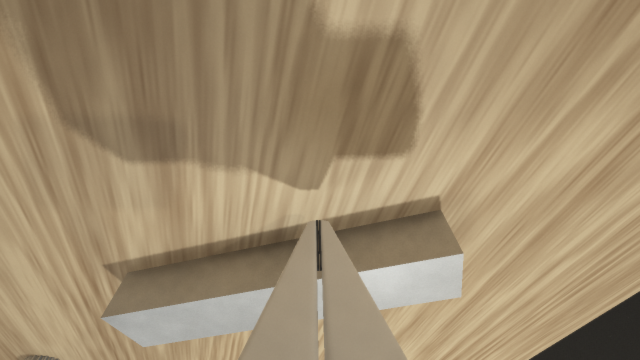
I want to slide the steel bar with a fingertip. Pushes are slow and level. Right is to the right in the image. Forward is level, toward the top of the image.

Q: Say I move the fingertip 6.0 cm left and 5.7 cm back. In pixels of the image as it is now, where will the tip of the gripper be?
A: [220, 290]

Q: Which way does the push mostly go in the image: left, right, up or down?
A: left

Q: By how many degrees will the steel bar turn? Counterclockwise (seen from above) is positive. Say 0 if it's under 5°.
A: 7
